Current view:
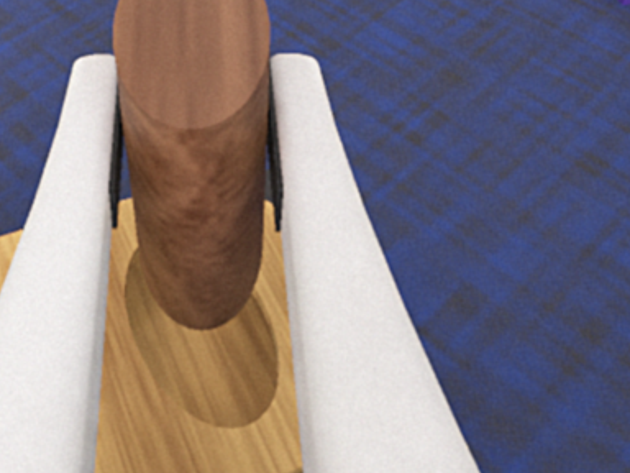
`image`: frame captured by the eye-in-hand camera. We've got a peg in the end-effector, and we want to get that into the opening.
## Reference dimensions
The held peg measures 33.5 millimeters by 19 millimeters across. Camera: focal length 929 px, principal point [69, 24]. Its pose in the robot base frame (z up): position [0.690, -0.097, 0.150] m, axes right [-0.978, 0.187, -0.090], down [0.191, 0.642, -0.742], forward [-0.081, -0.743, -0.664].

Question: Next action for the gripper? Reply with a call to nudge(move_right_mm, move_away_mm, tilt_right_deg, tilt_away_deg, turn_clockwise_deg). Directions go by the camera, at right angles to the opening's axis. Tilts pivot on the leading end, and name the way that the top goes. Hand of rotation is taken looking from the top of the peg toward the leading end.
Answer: nudge(0.0, -5.0, 2, 1, -21)
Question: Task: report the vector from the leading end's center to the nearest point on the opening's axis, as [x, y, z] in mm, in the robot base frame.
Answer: [1.5, 4.8, 0.0]
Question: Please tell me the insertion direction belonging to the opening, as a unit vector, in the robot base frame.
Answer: [0.00, 0.00, -1.00]
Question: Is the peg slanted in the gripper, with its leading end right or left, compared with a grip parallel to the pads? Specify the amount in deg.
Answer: 1° right
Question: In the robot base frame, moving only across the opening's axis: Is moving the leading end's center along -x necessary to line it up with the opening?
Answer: no
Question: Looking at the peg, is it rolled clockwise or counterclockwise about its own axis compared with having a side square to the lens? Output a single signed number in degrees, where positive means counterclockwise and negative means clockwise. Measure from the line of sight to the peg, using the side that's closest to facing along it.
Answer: -1
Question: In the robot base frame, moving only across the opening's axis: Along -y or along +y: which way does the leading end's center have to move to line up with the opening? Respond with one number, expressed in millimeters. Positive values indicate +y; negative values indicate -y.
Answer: +5
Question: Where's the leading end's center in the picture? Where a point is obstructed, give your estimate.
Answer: [199, 230]
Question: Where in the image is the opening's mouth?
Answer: [198, 319]
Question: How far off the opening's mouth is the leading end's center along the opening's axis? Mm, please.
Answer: 17 mm
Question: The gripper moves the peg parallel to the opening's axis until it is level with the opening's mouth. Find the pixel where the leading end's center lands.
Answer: [199, 292]
